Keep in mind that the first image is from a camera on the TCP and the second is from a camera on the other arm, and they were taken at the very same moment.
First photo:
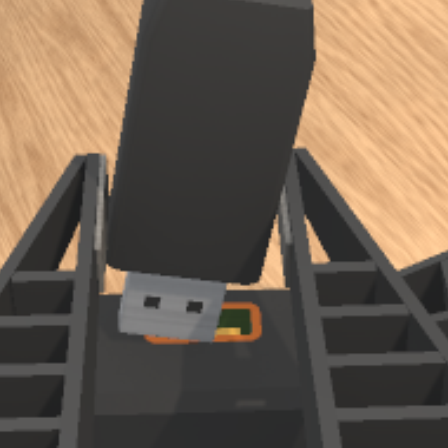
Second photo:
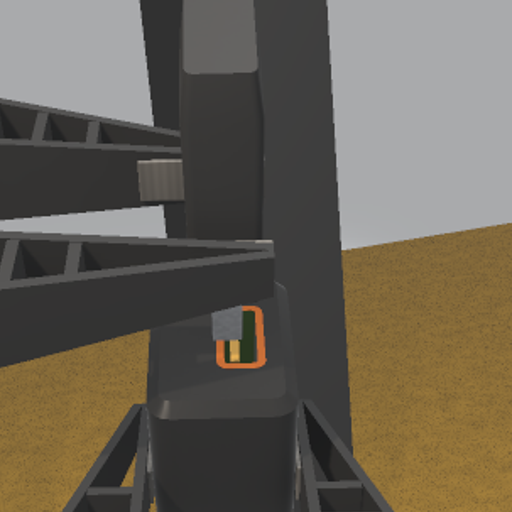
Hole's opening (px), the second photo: [240, 336]
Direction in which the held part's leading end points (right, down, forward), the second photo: [0.01, 0.59, 0.81]
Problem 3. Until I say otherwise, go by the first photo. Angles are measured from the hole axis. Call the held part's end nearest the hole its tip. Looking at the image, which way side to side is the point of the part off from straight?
Left
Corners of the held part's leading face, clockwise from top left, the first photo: [119, 309], [212, 320], [213, 344], [118, 333]
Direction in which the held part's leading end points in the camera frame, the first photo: [-0.16, 0.81, 0.57]
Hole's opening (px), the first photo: [202, 322]
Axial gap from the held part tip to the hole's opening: 1.2 mm
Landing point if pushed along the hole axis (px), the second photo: [226, 317]
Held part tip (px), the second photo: [226, 311]
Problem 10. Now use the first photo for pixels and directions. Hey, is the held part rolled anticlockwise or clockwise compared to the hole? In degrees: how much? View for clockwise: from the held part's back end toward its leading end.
0°
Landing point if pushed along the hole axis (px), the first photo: [166, 334]
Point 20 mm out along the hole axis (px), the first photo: [199, 196]
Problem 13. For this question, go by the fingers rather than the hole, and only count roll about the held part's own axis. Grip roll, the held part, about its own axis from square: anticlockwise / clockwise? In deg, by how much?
0°
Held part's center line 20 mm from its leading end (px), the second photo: [224, 217]
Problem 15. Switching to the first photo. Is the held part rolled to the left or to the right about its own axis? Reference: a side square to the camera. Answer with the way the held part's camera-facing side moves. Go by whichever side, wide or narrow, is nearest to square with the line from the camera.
Right
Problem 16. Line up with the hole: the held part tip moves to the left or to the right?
Right
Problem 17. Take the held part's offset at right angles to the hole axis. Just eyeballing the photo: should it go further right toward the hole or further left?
It should go further right.
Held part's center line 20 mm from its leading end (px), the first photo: [192, 201]
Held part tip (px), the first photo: [166, 326]
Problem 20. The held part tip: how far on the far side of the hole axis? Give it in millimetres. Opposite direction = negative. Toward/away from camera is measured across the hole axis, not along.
-1.9
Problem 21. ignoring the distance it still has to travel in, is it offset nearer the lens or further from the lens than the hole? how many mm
nearer the lens, 1.9 mm
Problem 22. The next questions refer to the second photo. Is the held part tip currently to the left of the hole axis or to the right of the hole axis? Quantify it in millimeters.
2.0 mm left
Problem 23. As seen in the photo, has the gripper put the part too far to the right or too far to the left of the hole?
It has put it too far to the left.
